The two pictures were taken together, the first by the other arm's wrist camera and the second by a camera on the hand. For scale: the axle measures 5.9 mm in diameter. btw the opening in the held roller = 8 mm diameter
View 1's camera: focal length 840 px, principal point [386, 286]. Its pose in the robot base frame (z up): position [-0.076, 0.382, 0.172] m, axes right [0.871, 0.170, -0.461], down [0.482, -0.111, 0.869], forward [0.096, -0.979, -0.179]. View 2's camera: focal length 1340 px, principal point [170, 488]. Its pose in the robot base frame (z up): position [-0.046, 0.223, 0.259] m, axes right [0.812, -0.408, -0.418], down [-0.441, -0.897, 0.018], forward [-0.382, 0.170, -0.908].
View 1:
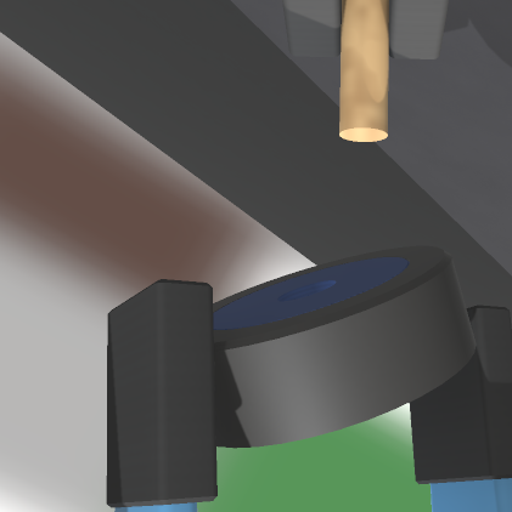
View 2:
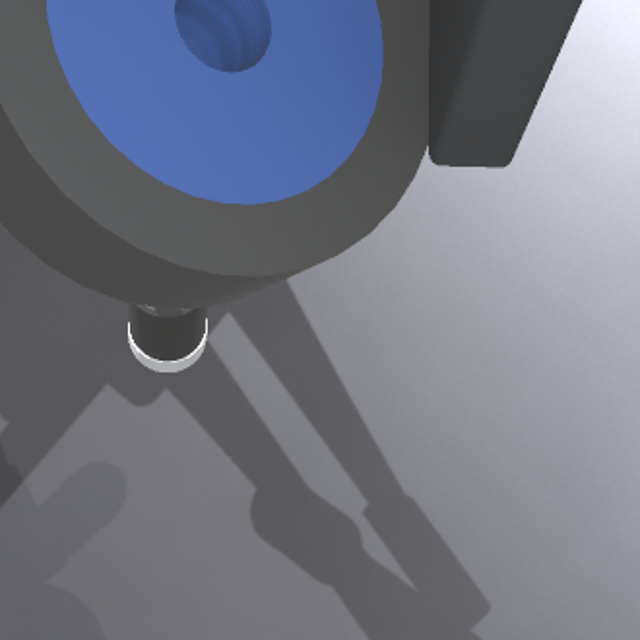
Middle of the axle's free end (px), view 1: [363, 135]
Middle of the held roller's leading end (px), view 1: [306, 290]
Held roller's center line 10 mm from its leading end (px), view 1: [328, 361]
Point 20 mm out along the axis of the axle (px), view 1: [361, 298]
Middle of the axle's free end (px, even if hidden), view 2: [165, 52]
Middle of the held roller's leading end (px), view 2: [156, 80]
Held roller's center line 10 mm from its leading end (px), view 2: [208, 33]
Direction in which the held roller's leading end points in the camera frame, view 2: [-0.41, 0.08, 0.91]
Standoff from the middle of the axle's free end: 18 mm
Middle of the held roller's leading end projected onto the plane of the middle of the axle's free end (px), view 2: [158, 171]
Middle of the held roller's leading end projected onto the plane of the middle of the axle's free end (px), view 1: [309, 156]
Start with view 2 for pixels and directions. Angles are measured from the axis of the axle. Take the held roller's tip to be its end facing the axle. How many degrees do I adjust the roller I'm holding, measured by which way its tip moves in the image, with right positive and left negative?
24°
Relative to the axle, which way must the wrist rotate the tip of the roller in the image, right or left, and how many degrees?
Right, 24 degrees
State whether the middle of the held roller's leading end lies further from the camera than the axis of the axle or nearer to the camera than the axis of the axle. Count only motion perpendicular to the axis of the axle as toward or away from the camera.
Nearer
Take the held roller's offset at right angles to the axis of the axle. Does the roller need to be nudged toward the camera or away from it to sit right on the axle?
Away from it
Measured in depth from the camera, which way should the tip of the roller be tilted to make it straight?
Toward the camera
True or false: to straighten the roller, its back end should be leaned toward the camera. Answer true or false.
false
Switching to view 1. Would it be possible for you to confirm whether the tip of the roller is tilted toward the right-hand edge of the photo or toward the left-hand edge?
It is tilted toward the left-hand edge.
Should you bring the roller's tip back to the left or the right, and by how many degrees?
The right, 18°
